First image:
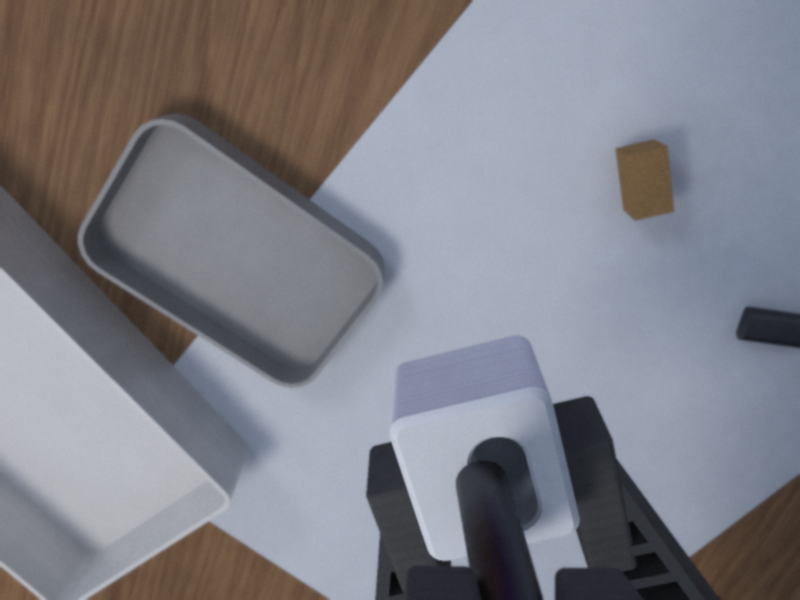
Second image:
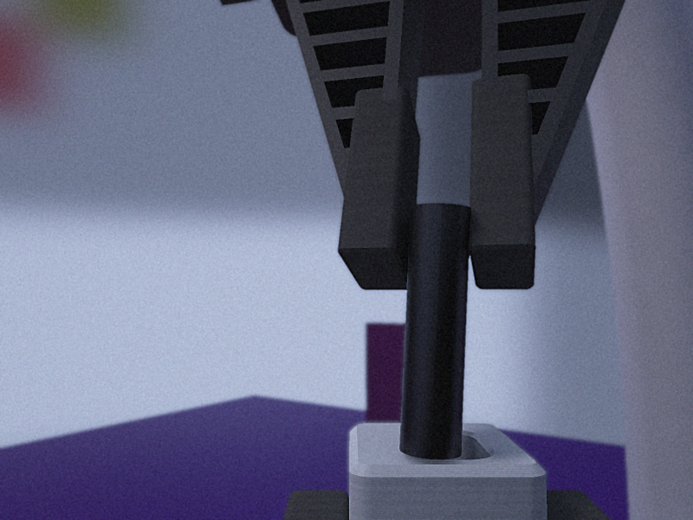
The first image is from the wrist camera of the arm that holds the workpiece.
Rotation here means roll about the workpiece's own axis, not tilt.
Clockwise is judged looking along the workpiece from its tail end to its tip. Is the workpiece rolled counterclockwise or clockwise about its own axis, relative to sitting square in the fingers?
counterclockwise
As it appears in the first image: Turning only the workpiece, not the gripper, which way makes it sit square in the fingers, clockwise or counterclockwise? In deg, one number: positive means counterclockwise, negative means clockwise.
-9.8
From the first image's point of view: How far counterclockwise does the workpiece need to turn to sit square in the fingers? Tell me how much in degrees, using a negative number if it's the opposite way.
-9.8
